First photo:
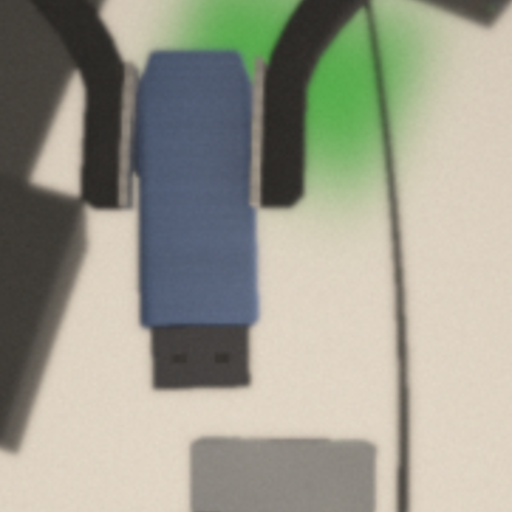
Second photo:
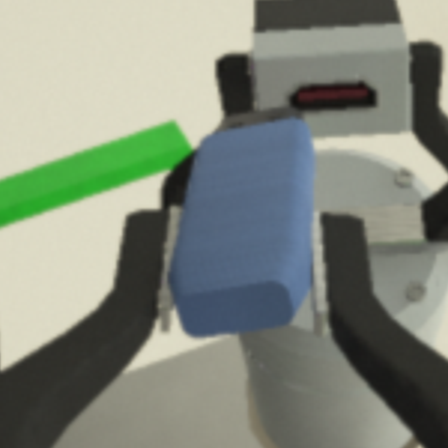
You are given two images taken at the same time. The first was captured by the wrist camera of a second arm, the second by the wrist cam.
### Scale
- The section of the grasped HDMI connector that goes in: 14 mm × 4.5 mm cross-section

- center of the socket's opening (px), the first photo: [283, 439]
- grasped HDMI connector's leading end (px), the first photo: [200, 389]
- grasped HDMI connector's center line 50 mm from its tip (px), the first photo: [194, 60]
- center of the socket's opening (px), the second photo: [333, 96]
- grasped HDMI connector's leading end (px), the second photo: [260, 122]
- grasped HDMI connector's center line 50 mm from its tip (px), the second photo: [234, 307]
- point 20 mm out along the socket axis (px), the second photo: [339, 158]
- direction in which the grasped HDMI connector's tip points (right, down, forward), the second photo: [0.07, -0.52, 0.85]
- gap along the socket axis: 7 mm
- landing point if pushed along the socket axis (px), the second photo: [260, 102]
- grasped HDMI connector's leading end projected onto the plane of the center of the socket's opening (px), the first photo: [200, 438]
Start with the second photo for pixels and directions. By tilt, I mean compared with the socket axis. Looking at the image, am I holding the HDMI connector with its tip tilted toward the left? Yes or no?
No
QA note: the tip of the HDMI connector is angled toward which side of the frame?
Right
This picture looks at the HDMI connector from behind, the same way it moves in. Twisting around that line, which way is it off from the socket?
Counterclockwise.
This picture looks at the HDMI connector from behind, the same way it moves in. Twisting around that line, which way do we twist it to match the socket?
Clockwise.
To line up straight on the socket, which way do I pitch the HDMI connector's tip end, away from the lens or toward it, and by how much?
Toward the lens, 3°
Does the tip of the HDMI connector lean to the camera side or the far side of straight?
It leans to the far side, by 3°.
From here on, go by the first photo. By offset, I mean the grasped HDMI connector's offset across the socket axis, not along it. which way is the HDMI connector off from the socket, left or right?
left
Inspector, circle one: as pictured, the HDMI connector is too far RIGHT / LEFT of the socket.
Left
